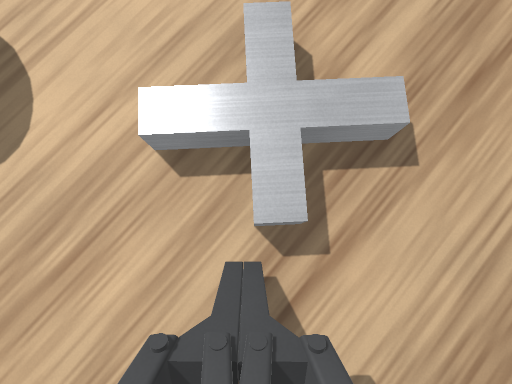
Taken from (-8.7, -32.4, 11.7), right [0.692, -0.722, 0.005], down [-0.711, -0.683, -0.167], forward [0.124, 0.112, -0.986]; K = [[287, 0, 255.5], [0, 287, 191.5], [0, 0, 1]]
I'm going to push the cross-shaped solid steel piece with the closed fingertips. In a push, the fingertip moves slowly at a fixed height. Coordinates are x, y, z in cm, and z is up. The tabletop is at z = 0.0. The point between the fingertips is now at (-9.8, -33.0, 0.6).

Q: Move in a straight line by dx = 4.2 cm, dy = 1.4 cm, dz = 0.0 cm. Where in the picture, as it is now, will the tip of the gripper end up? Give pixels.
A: (291, 170)

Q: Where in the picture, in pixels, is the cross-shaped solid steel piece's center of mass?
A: (271, 115)

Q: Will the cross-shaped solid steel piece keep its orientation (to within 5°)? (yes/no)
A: no
